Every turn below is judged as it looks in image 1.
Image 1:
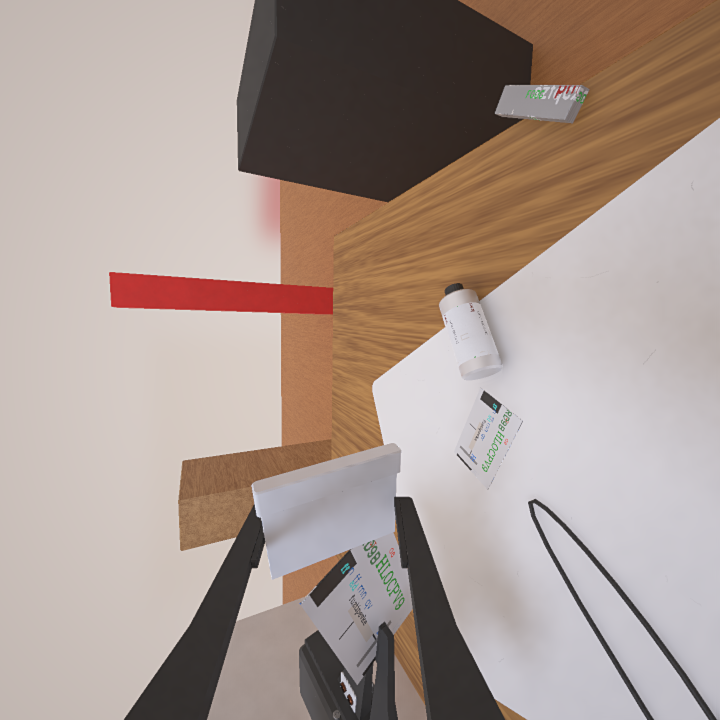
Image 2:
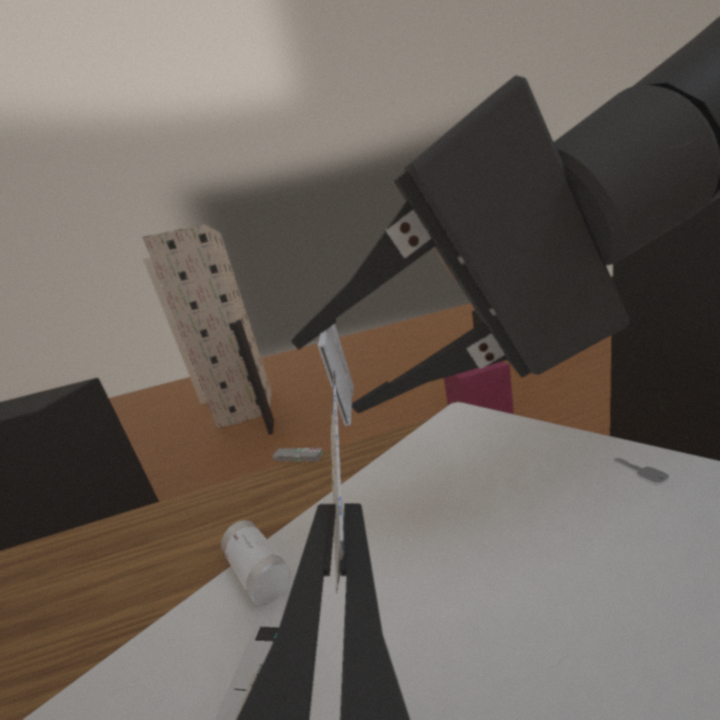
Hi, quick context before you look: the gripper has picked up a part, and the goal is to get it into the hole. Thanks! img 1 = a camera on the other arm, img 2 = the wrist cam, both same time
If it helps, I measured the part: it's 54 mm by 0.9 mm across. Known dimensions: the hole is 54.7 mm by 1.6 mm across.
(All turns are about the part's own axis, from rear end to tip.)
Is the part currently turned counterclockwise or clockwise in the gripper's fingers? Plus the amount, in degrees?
5.6° counterclockwise
